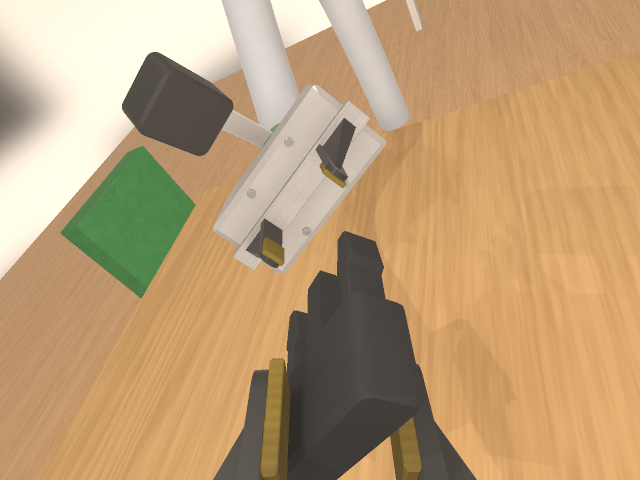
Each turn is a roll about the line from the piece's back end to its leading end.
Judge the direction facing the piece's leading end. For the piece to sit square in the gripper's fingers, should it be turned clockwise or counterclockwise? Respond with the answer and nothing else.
clockwise
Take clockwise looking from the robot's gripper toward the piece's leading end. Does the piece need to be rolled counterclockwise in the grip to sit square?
yes
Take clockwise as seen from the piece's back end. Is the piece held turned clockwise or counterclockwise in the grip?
clockwise
